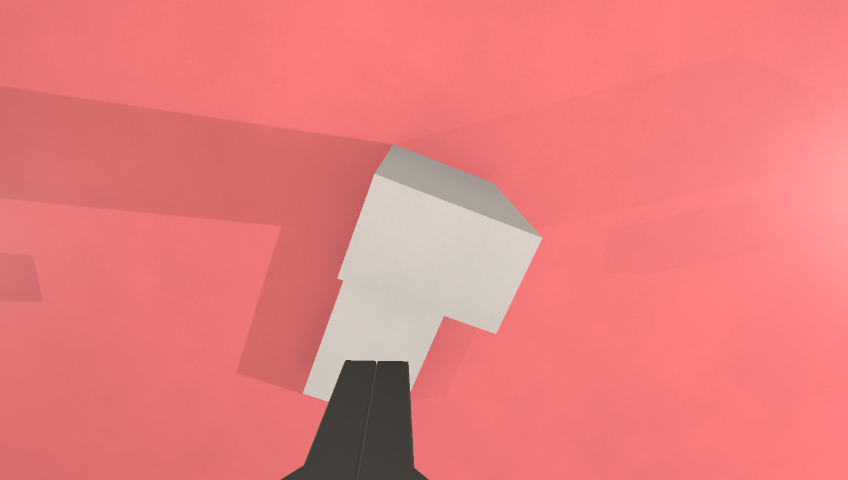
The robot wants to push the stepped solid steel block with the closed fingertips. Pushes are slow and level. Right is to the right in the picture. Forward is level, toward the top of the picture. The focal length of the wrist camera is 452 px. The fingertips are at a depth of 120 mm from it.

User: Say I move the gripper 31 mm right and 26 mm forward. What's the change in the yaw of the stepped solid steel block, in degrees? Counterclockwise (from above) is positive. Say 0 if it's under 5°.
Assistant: 17

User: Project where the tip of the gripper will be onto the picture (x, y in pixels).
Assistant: (496, 295)

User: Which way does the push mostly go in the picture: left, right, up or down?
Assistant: right

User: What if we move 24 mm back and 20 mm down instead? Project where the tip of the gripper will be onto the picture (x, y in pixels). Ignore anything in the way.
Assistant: (384, 413)

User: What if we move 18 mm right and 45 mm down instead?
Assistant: (437, 311)

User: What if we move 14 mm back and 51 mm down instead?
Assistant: (390, 337)

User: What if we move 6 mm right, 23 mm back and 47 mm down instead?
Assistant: (406, 364)

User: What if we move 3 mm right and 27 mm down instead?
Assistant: (394, 336)

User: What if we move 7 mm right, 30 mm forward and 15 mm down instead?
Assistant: (402, 259)
